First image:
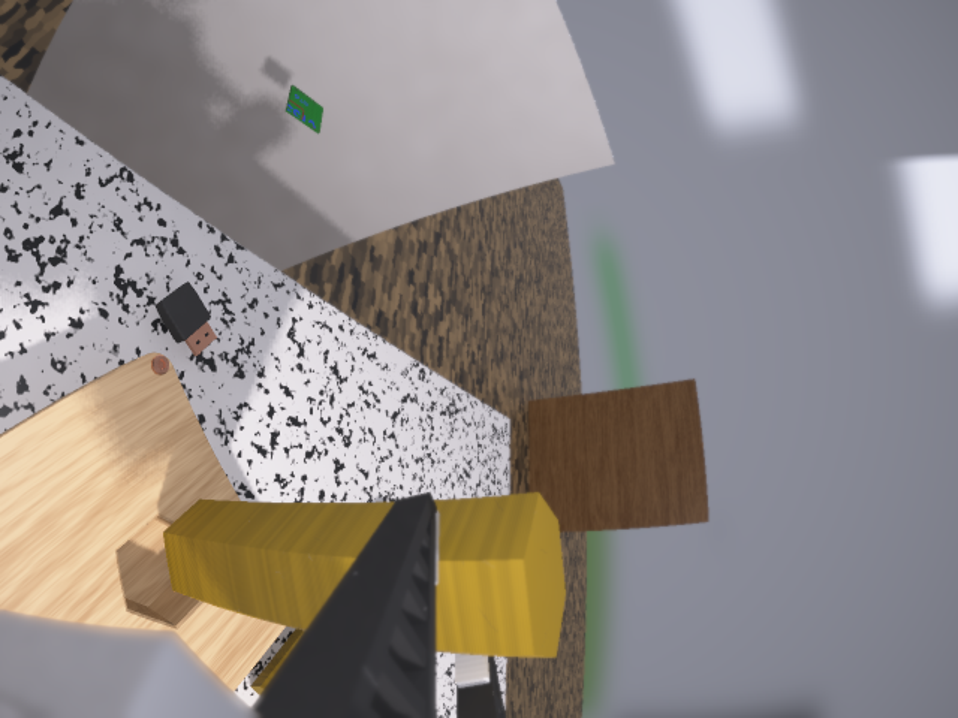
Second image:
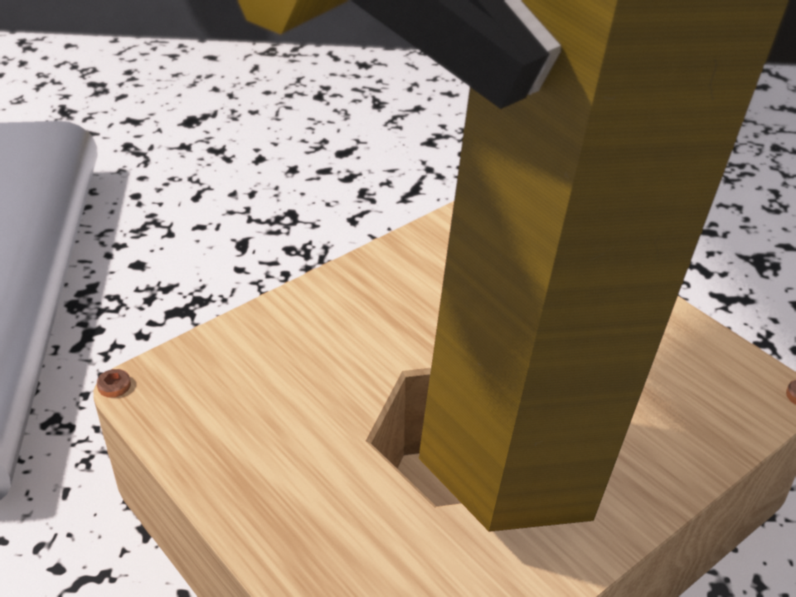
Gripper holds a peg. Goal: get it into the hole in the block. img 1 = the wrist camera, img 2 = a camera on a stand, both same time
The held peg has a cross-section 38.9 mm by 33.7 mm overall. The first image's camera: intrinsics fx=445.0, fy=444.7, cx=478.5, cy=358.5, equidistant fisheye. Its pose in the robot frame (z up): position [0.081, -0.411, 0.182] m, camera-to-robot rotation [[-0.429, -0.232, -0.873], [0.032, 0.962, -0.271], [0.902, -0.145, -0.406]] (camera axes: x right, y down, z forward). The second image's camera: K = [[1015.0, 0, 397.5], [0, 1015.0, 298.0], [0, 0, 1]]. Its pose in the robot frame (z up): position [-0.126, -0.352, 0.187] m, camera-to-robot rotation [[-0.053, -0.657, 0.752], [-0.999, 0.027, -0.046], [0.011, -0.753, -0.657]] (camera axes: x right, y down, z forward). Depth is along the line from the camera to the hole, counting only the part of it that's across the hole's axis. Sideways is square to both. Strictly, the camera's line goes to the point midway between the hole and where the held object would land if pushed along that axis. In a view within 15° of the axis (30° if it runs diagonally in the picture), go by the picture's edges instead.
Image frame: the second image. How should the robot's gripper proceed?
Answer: Swing the peg's rear end 3.8° left and 3.9° away from the camera, pivoting on its leading end. Move the peg 0.0102 m left and 0.0109 m away from the camera. Then push it straight in.
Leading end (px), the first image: (206, 554)
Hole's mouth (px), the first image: (166, 573)
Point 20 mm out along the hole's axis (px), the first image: (192, 586)
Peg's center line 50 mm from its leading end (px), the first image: (308, 570)
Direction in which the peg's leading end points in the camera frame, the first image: [-0.93, 0.17, 0.32]
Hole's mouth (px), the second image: (468, 428)
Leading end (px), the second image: (519, 449)
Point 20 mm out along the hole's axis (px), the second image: (474, 358)
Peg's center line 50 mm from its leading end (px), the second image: (568, 257)
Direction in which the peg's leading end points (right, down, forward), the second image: [-0.07, 0.70, 0.71]
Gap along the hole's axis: 0.0081 m
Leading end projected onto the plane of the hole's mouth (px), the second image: (515, 476)
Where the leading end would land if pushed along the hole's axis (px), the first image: (195, 550)

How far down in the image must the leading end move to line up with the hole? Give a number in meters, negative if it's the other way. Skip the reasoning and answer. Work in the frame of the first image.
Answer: +0.0121

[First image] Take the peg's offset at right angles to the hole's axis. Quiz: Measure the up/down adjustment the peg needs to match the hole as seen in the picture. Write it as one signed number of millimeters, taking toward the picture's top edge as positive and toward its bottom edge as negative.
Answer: -12.1 mm
